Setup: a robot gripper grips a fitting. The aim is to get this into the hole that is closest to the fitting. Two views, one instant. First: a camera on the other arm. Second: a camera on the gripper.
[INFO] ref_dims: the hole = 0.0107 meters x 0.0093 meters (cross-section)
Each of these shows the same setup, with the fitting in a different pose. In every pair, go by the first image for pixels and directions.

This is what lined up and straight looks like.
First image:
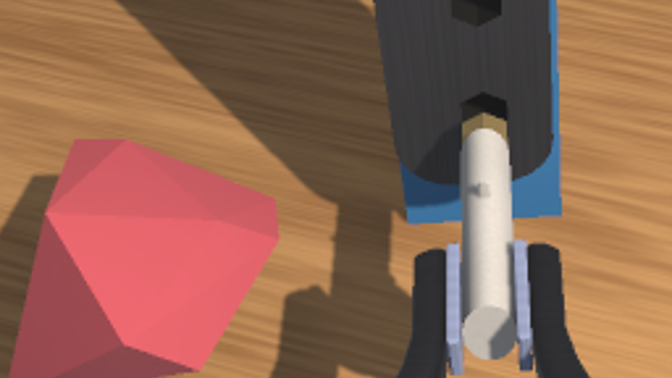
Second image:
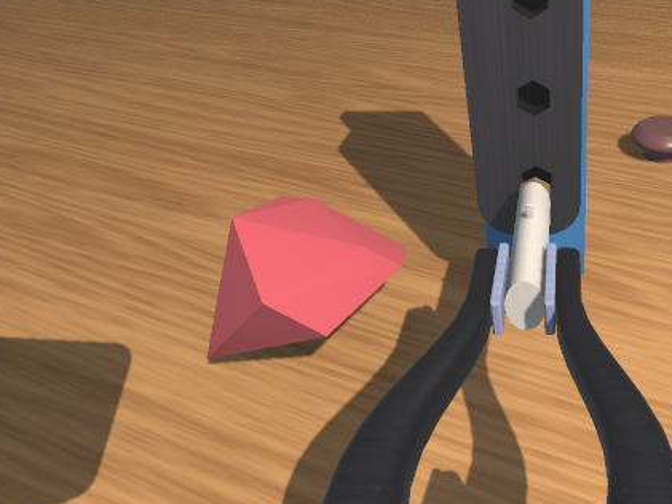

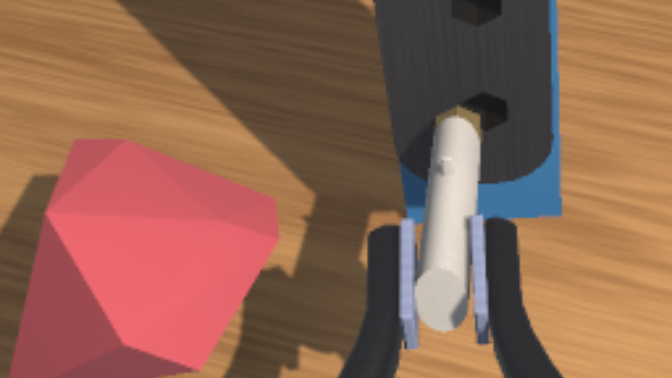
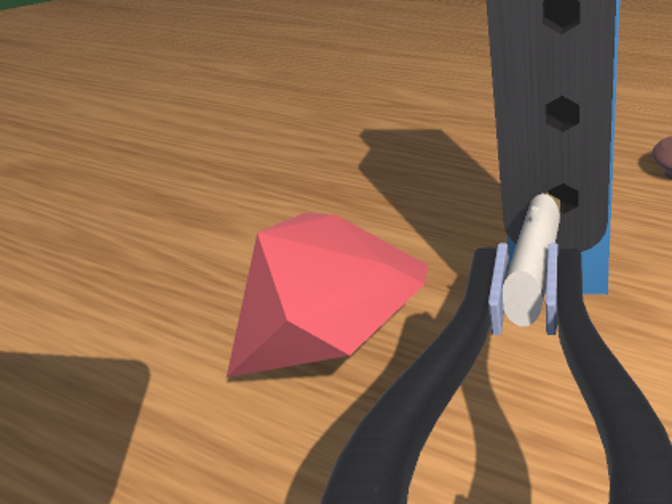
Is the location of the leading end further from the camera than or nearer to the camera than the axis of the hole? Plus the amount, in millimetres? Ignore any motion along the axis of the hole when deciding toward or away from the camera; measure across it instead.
2.7 mm further
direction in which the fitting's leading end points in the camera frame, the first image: [0.01, -0.60, 0.80]
